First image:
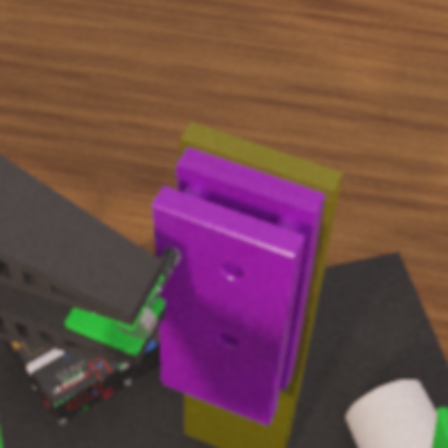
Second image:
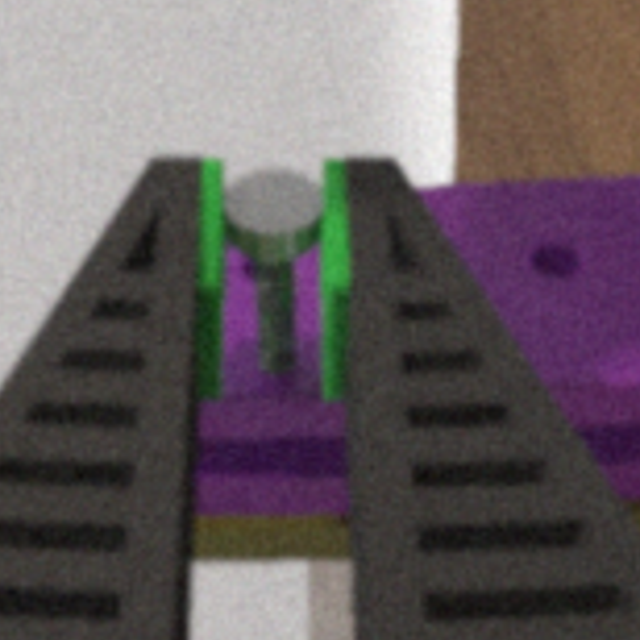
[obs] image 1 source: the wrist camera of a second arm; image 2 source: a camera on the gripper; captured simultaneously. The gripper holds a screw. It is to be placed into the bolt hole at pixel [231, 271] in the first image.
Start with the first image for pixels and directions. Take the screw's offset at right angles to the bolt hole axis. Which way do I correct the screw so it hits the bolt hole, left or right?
right
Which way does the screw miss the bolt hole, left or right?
left
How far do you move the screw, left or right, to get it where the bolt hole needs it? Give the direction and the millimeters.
14 mm right
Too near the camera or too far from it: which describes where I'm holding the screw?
Too far from it.
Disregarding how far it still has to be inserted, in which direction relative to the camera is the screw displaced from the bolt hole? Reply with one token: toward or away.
away
